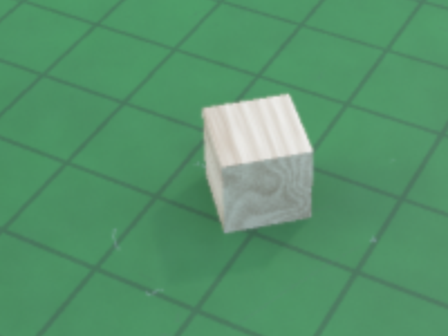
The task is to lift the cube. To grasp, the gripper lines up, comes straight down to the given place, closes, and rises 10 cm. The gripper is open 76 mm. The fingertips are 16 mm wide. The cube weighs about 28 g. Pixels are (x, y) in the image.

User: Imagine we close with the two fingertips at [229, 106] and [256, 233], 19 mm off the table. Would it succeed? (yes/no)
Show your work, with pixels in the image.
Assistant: Way in: clear.
The fingers overlap it by 17 mm from their tips.
Width at the pads: 36 mm
Once gripped, the pads press on it about 5° from head-on.
Weight: about 28 g
Center of mass: [257, 162], 6 mm horizontally from the middle of where it's gripped
The pads can hold that.
Answer: yes
